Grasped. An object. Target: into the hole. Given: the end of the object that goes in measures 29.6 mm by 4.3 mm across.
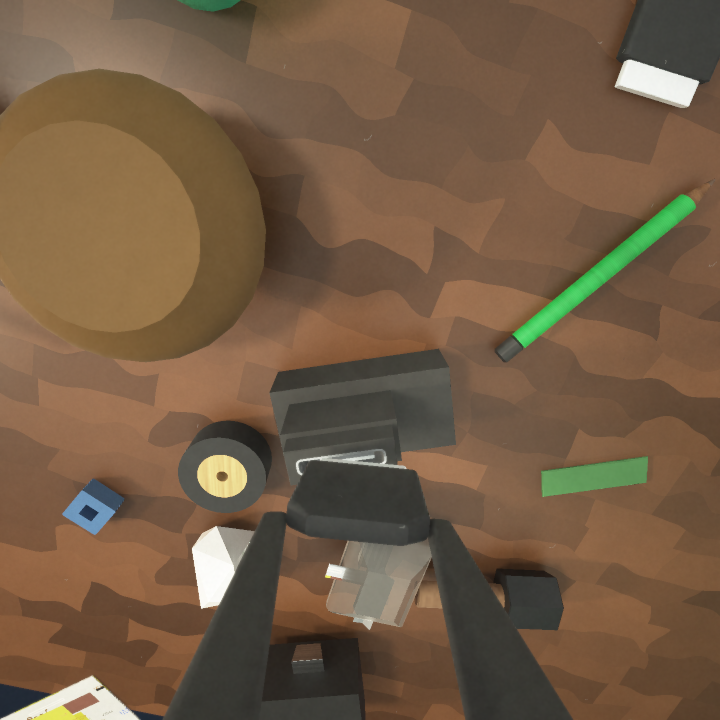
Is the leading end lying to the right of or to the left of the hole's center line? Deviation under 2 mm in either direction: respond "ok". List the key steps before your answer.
Leading end at (362, 467), hole at (341, 462)
Gap along the axis ≈ 5.0 mm
Pushed straight in, it lands at (362, 459)
Its miss has a component of 21.2 px right
Scale that way ≈ 2.85 px/mm
Offset = 21.2 / 2.85 = 7.4 mm
Final answer: right
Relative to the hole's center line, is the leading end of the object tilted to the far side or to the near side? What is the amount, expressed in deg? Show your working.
Leading end at (362, 467)
30 mm back along its center line: (359, 500)
If it were straight, that would be at (365, 526)
The difference has a component of 23.5 px to the near side
At about 3.0 px/mm, that's 23.5 / 3.0 = 7.8 mm
Its rear end leans asin(7.8 / 30) = 15° that way, so its leading end points to the far side
Final answer: 15° to the far side
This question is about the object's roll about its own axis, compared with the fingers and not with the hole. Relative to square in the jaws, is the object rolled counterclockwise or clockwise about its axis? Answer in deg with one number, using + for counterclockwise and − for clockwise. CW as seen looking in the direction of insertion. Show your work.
Across its leading end, its midline runs from (319, 463) to (406, 471)
Square in the fingers, that would run from (319, 464) to (406, 471)
So it's rolled about 1° clockwise
Final answer: -1
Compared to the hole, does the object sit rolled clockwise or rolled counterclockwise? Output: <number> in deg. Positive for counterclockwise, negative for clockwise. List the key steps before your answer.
Across its leading end, its midline runs from (319, 463) to (406, 471)
Matched to the hole, that would run from (320, 473) to (405, 462)
So it's rolled about 13° clockwise
Final answer: -13
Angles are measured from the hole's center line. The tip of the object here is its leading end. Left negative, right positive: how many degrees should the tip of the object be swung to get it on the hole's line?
-3°
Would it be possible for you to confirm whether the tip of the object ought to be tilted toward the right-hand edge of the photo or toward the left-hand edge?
It ought to be tilted toward the left-hand edge.
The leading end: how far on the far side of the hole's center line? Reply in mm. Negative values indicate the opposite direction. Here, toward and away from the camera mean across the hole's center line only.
-0.9
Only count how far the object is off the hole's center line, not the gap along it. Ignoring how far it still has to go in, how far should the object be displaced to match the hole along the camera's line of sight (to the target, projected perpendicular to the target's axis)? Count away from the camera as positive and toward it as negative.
+0.9 mm
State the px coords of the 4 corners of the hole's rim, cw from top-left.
(297, 461), (383, 450), (384, 462), (300, 474)
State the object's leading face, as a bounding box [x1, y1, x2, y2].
[319, 457, 406, 478]
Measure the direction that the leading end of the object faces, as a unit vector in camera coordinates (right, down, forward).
[0.03, -0.07, 1.00]
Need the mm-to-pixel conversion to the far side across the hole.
2.5
